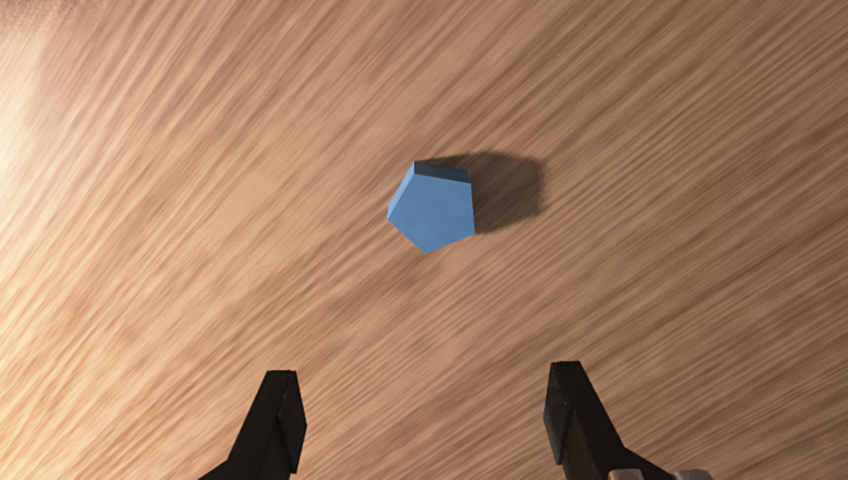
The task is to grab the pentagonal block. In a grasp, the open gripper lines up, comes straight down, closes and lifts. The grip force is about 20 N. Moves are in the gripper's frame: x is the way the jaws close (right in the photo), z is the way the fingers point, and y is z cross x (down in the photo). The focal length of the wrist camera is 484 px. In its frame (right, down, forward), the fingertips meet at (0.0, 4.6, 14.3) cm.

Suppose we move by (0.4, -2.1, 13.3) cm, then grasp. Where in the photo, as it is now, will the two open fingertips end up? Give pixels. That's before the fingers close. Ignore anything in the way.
(355, 167) and (495, 163)

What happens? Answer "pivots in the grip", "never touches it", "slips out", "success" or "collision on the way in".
success

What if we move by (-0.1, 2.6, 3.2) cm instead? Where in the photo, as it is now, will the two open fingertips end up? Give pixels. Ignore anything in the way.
(325, 381) and (514, 376)

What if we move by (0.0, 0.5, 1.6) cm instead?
(313, 372) and (533, 365)

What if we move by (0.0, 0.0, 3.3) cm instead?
(322, 325) and (524, 319)

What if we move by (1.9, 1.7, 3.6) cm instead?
(377, 354) and (568, 348)

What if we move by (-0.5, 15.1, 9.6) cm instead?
(360, 450) and (476, 446)

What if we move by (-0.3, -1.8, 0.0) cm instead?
(280, 351) and (541, 343)

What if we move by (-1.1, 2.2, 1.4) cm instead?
(288, 412) and (497, 406)

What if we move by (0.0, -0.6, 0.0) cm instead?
(299, 383) and (548, 375)
